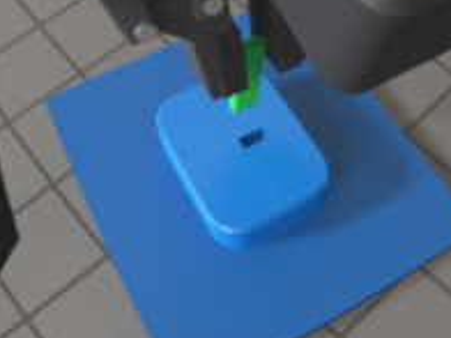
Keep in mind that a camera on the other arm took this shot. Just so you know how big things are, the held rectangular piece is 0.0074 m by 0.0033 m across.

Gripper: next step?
Tilt the held rectangular piece's top 8.0° left and 3.1° to the near side, pivoting on its tip. Move the held rectangular piece 1.8 mm right and 3.9 mm to the near side. Then guide it straight in.
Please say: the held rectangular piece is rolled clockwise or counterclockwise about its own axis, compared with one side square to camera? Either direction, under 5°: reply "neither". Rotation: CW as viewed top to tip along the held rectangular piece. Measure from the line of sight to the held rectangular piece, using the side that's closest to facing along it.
Counterclockwise
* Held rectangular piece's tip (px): [243, 105]
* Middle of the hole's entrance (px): [253, 138]
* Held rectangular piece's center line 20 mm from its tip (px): [249, 55]
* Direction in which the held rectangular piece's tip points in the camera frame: [-0.17, 0.70, 0.69]
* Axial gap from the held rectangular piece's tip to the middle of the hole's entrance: 11.3 mm
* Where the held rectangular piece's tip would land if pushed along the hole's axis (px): [246, 127]
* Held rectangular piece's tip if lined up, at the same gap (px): [251, 116]
